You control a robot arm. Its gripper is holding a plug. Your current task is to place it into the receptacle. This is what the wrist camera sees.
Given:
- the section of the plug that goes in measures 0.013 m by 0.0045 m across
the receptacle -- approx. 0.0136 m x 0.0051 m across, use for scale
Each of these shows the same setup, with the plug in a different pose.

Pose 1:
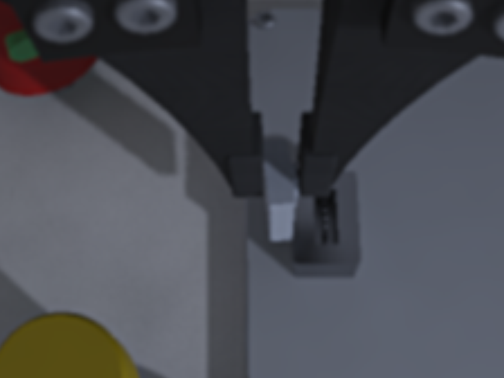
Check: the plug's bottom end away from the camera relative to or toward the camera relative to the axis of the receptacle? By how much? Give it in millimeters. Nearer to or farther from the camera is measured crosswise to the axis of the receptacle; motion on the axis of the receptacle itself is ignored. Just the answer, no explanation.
1.2 mm toward

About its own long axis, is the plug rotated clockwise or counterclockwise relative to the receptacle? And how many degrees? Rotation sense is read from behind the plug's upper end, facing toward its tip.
6° counterclockwise

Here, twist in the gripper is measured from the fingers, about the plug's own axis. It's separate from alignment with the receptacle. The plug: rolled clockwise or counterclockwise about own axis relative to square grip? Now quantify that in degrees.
6° counterclockwise

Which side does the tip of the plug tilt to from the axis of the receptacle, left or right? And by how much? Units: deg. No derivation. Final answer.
0°

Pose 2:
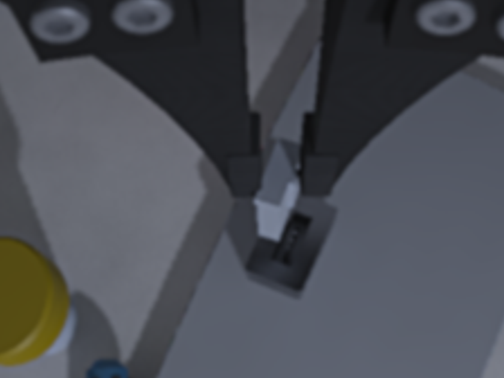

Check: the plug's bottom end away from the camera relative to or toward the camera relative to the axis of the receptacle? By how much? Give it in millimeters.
2.4 mm away

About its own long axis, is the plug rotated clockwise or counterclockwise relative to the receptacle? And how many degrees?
5° counterclockwise

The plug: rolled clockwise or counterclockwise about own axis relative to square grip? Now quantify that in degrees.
19° clockwise

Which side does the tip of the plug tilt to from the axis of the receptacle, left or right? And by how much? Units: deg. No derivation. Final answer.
1° left

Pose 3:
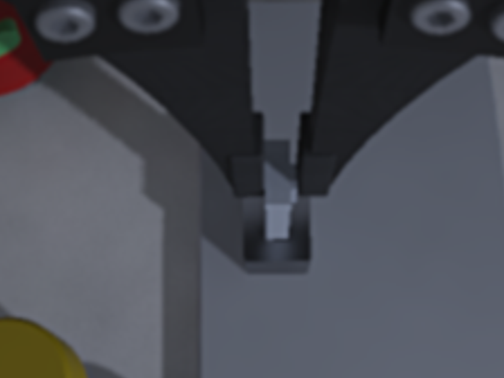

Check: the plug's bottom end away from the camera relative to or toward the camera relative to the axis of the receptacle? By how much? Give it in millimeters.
0.0 mm

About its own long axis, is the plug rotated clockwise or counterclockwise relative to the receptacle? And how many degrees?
0°

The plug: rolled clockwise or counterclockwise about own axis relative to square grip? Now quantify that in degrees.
0°

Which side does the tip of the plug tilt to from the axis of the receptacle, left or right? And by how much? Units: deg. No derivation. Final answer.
0°

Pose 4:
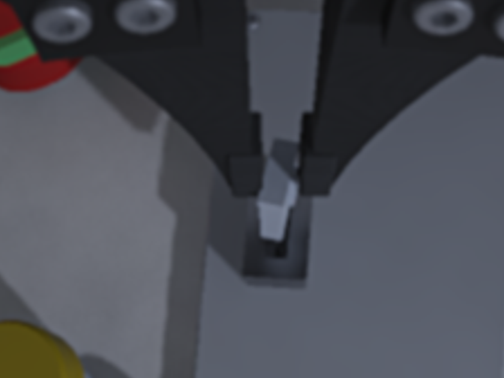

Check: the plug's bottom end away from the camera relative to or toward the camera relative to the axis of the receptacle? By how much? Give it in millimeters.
2.2 mm away

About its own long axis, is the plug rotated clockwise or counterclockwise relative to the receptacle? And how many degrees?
8° clockwise

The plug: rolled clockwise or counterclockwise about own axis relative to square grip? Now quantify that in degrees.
13° clockwise

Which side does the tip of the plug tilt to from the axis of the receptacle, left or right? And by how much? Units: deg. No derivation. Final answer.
3° left

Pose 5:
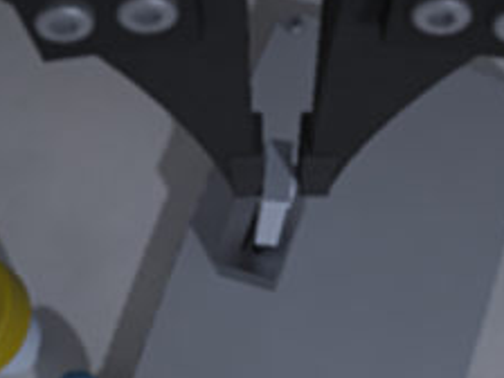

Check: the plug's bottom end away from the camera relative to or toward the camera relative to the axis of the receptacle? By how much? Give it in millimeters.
0.1 mm away

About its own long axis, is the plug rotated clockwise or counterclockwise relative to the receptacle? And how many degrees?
15° counterclockwise

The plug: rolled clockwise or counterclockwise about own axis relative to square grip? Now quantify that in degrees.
4° clockwise

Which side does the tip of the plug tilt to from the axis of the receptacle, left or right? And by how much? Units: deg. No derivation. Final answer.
6° left

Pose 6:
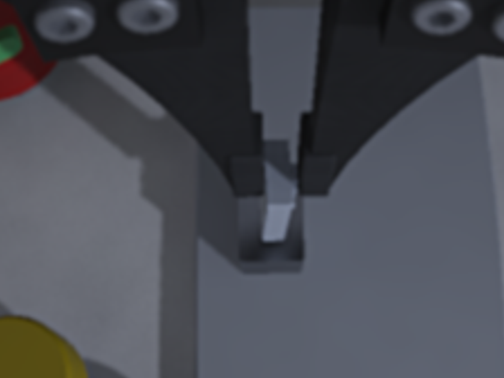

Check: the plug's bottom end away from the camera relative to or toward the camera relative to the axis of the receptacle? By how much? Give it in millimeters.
1.9 mm toward

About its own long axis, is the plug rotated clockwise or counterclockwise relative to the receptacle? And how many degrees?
3° counterclockwise

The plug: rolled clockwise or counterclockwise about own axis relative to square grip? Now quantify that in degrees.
3° counterclockwise

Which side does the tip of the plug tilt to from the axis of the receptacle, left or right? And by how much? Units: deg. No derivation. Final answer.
4° left

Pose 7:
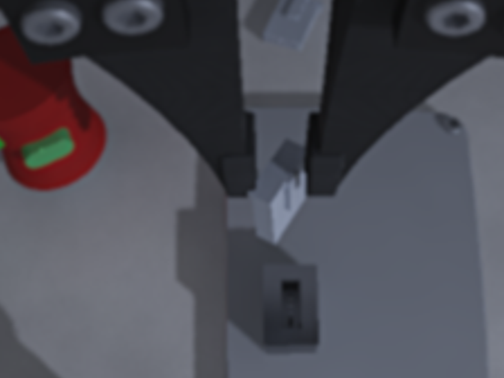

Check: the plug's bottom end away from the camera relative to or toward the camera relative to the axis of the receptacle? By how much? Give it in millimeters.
9.2 mm away

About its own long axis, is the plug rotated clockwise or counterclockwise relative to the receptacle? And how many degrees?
31° clockwise

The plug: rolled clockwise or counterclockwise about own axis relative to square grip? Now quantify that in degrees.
31° clockwise

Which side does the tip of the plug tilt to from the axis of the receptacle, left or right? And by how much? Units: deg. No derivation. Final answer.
2° right

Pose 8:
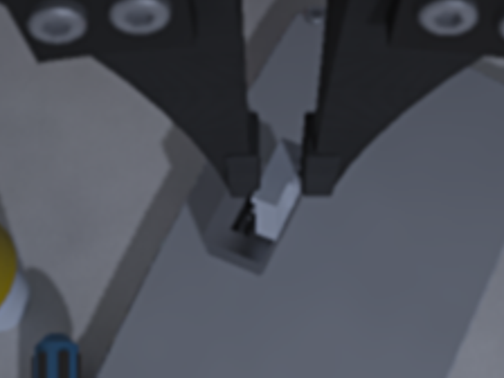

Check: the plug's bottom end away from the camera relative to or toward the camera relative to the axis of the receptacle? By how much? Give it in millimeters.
2.3 mm toward

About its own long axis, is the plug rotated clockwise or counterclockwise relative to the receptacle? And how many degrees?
2° counterclockwise

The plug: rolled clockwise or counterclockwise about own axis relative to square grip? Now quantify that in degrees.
24° clockwise

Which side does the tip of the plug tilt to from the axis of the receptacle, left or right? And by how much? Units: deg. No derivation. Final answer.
0°
